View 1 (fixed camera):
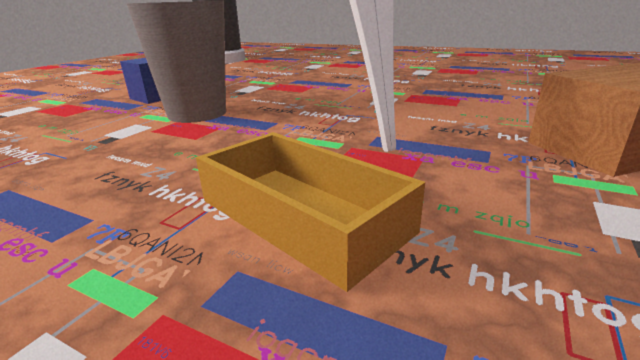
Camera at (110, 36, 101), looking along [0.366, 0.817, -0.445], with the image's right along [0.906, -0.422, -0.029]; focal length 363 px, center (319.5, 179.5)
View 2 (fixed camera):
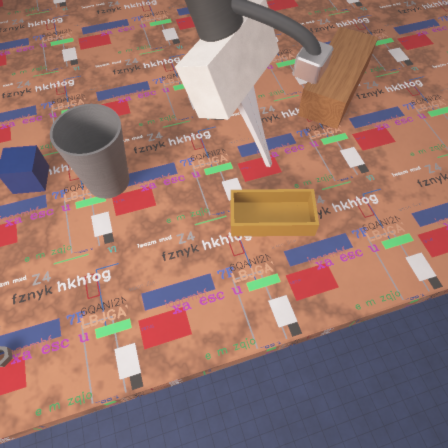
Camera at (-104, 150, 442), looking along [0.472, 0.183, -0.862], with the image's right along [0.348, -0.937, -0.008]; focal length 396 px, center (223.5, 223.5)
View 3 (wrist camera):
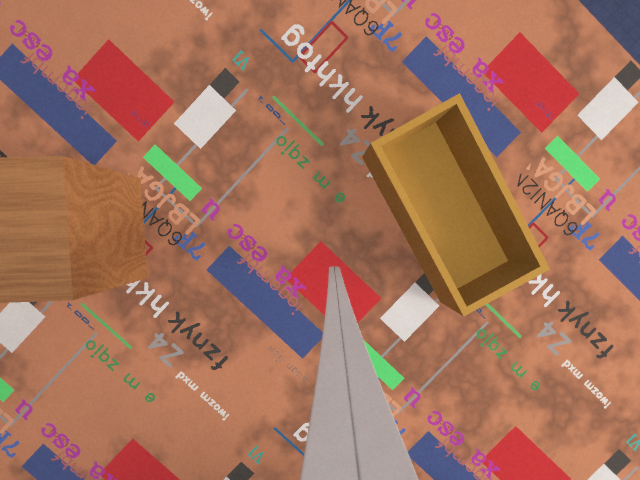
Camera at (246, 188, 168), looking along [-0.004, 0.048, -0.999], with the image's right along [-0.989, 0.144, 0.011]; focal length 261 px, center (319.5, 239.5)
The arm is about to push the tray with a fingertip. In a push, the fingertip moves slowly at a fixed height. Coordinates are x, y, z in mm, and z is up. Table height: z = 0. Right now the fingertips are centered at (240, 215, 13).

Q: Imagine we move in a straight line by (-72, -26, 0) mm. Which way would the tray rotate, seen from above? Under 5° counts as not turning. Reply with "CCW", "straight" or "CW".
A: straight
